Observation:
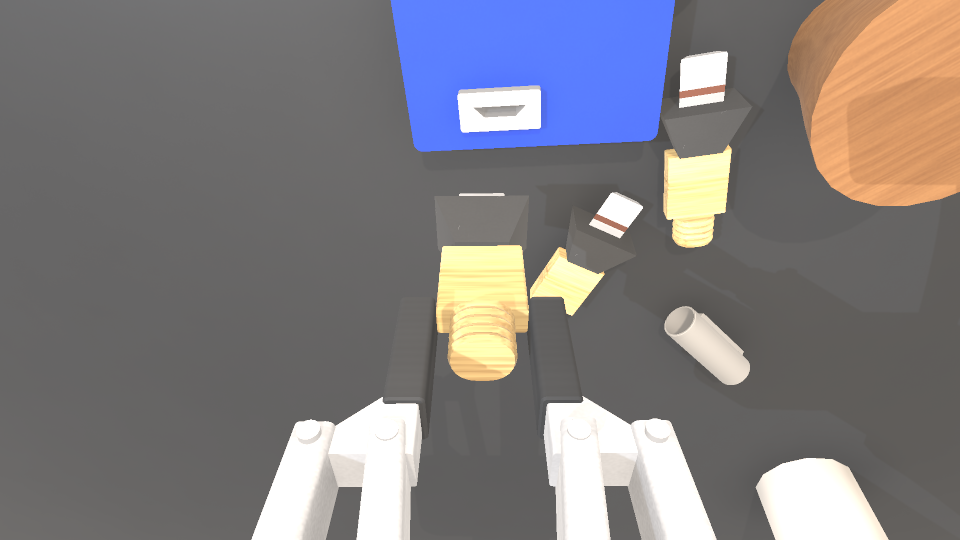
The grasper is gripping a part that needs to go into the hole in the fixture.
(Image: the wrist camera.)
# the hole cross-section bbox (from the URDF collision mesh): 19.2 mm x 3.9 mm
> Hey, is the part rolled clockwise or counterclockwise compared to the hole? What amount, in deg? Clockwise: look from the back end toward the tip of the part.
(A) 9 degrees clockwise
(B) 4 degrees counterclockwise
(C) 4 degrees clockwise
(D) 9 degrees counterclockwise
C

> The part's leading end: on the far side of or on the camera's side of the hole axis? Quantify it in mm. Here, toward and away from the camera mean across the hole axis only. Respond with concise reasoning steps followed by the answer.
Tip at (481, 196), hole at (499, 111)
Gap along the axis ≈ 20.8 mm
Pushed straight in, it lands at (484, 170)
Its miss has a component of 59.8 px away from the camera
Scale that way ≈ 2.47 px/mm
Offset = 59.8 / 2.47 = 24.2 mm
Answer: 24.2 mm to the far side
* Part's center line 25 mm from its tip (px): (482, 234)
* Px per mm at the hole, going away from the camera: 2.7
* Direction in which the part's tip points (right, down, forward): [0.00, -0.60, 0.80]
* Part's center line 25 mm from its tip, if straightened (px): (477, 234)
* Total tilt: 3 degrees
